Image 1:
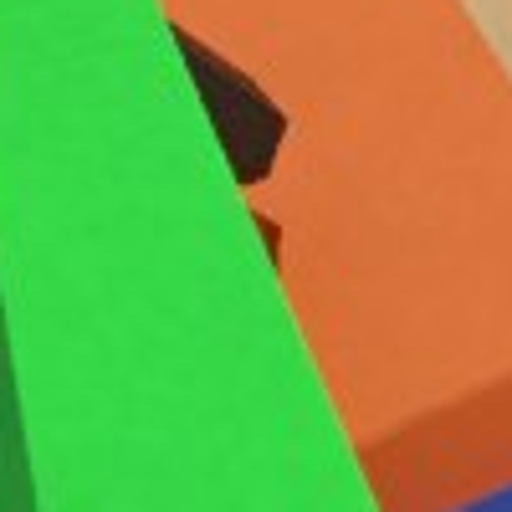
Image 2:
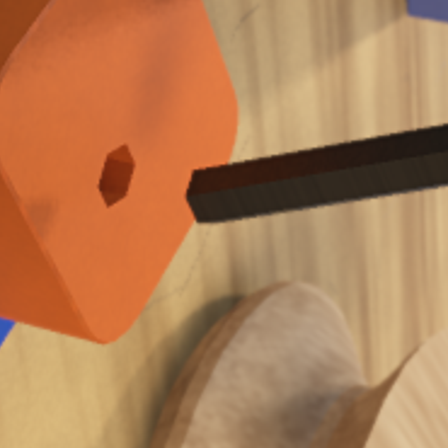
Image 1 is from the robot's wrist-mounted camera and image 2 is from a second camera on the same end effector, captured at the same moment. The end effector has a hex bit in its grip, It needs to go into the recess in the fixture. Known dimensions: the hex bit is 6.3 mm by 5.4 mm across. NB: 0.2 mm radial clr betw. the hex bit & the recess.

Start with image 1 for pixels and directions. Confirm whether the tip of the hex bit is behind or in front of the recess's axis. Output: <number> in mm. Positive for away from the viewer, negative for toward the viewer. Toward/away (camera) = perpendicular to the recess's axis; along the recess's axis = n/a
+1.9
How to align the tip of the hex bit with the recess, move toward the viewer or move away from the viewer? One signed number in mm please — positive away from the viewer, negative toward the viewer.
-1.9
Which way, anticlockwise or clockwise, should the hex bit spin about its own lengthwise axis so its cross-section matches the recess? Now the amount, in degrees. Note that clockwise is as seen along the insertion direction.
20° anticlockwise
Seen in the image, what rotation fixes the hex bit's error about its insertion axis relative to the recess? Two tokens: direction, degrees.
anticlockwise 20
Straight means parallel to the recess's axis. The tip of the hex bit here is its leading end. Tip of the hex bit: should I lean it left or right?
Left.
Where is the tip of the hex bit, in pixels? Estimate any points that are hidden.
(235, 139)
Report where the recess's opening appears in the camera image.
(221, 253)
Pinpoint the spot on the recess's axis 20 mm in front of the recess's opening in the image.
(178, 78)
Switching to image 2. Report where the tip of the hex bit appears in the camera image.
(203, 197)
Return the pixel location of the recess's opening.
(116, 175)
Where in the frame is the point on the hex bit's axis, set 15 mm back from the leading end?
(320, 177)
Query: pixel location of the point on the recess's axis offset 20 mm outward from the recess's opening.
(292, 215)
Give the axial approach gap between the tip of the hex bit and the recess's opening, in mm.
8.6
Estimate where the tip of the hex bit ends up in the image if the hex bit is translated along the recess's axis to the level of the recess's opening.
(129, 180)
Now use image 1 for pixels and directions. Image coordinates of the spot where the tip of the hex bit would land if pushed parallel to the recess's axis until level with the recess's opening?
(252, 212)
